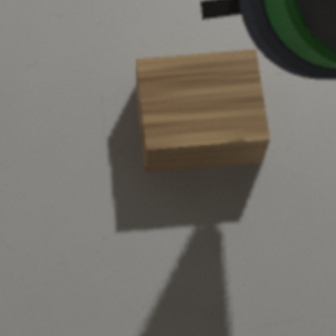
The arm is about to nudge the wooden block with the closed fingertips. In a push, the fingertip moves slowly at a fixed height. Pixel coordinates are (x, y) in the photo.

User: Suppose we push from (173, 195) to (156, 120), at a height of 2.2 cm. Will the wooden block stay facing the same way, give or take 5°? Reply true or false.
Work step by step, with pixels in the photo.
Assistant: In the photo, it goes mostly up.
The center of mass is at (200, 111). Projected to the push's height, it's at (200, 106).
The push's line passes left of the center of mass.
Pushing up, left of the center of mass, turns it clockwise.
Answer: false
